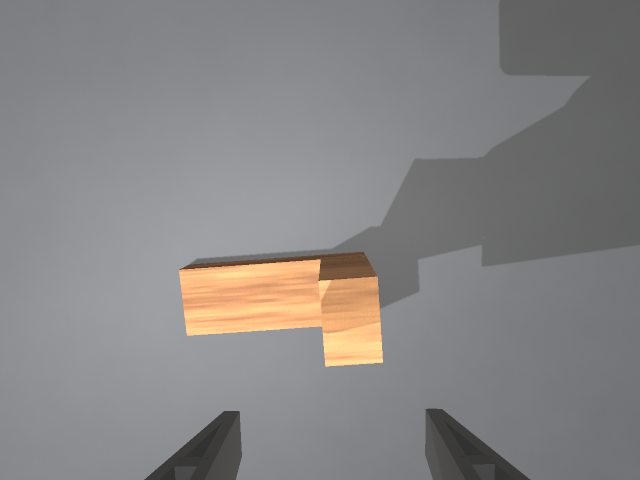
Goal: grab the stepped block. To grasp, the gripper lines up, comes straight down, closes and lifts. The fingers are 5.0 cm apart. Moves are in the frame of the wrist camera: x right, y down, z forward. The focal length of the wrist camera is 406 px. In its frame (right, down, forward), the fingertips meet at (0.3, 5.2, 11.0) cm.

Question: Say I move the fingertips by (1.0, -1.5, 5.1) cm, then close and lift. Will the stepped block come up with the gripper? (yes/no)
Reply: no

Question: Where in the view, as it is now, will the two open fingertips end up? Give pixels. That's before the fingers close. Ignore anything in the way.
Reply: (291, 336) and (417, 334)

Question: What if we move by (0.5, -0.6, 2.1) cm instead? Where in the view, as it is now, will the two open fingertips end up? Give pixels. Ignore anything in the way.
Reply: (269, 385) and (424, 383)

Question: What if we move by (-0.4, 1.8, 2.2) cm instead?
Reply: (241, 455) and (394, 454)
